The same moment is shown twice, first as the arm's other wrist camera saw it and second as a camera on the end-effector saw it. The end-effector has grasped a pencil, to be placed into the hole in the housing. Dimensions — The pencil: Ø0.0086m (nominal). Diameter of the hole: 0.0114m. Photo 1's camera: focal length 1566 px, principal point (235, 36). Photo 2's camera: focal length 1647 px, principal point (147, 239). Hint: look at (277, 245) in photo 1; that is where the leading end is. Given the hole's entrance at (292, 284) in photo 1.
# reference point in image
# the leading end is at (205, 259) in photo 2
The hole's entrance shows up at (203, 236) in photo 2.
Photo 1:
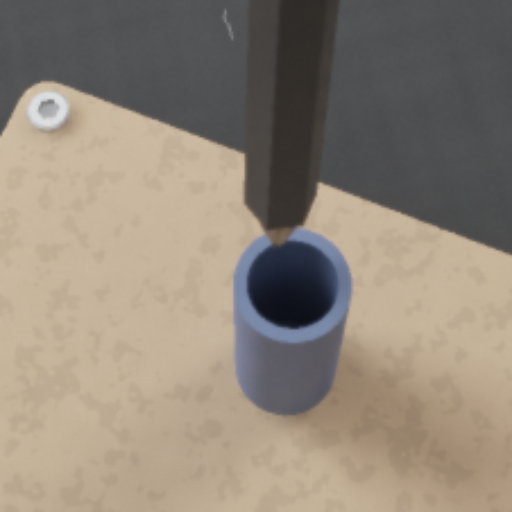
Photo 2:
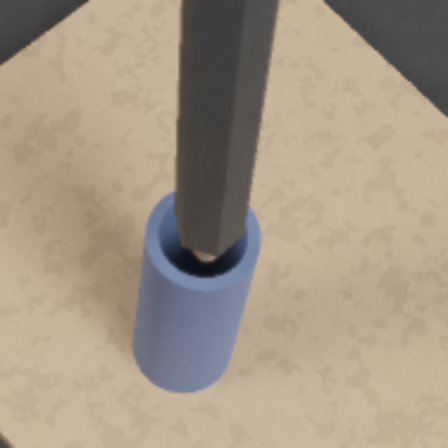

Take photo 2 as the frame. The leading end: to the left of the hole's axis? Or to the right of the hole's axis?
right
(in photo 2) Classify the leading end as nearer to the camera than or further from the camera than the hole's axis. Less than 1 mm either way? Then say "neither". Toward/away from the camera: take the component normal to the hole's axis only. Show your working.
Photo 2: leading end at (205, 259), hole at (203, 236)
Photo 1: leading end at (277, 245), hole at (292, 284)
Let g be the gap along the axis, d the offset away from photo 2's camera, and s the offset to the right in photo 2
s ≈ 0.9 mm
In photo 2 it looks -2.8 mm out along the axis: 0.42 g + 0.91 d = -2.8
In photo 1 it looks 4.5 mm out along the axis: 0.3 g - 0.9 d - 0.33 s = 4.5
Solving: g = 2.8 mm, d = -4.4 mm
Answer: nearer
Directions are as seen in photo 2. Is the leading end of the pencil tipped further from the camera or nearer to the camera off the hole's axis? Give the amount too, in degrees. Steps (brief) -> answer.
If it were straight, the pencil would be seen about 24° from end-on
It's seen about 19° from end-on
Its top leans 24 - 19 = 5° nearer to the camera, so its leading end points further from the camera
Answer: further, 5°
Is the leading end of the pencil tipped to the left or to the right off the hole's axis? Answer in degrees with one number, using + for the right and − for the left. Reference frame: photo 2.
2
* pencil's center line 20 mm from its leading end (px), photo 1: (282, 172)
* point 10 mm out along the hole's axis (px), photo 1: (294, 258)
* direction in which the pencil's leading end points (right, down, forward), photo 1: [-0.01, 0.53, 0.85]
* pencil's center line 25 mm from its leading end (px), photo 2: (212, 185)
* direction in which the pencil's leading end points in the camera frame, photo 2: [0.00, 0.34, 0.94]
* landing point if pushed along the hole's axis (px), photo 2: (204, 269)
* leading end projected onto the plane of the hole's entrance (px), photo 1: (276, 253)
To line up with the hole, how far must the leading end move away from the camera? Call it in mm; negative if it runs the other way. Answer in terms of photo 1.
-3.9
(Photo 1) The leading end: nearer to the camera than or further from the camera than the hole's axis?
further
